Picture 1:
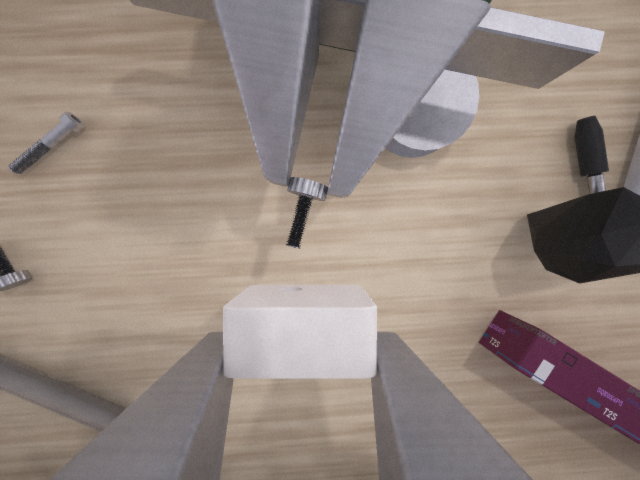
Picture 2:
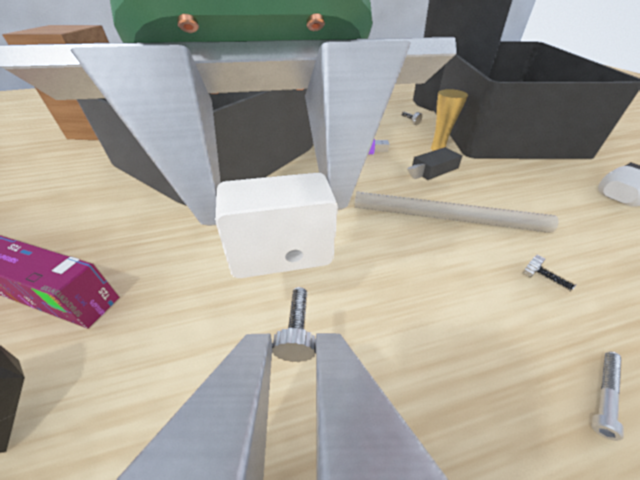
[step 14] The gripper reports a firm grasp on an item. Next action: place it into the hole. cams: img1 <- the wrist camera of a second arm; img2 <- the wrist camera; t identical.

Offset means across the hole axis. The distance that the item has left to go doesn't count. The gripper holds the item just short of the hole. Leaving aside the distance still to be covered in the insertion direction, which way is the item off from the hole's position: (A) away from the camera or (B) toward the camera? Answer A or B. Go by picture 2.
A

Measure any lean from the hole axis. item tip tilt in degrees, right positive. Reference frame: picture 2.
14.6

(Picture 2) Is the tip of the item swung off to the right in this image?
Yes.

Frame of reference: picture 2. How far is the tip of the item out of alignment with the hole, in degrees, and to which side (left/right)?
14.6 degrees, right
